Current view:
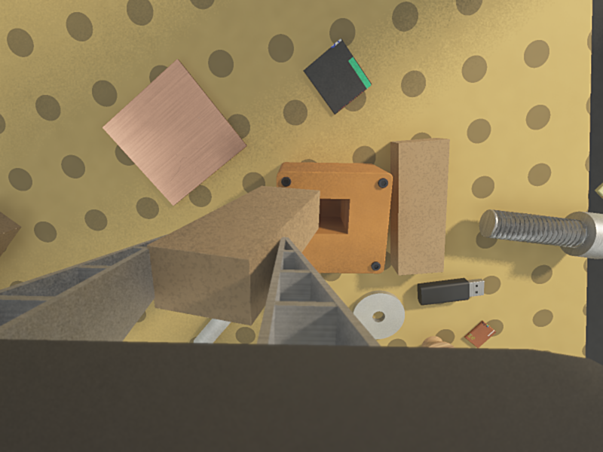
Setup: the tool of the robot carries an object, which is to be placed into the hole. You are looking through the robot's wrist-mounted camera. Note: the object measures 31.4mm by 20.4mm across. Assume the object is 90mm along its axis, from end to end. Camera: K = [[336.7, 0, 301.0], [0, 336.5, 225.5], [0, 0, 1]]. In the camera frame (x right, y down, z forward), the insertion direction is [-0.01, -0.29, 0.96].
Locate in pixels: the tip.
[290, 207]

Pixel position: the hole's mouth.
[321, 216]

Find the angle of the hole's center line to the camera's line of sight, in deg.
16

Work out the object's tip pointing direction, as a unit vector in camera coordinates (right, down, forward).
[0.26, -0.30, 0.92]

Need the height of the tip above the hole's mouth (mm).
14

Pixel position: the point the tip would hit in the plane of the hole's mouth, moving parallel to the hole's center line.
[290, 201]

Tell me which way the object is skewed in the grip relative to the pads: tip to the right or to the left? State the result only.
Right

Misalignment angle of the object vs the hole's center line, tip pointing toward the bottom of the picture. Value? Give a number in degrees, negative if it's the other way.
-1

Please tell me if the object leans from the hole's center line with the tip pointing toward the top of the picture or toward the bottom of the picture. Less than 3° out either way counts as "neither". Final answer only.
neither

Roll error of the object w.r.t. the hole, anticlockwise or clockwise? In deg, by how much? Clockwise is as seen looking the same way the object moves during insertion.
1° clockwise

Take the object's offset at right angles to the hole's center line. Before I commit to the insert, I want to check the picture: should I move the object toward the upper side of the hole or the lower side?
Move it toward the lower side in the picture.

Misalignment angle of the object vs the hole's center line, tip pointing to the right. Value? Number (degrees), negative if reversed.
15

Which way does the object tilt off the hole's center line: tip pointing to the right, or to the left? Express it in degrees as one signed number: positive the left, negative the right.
-15
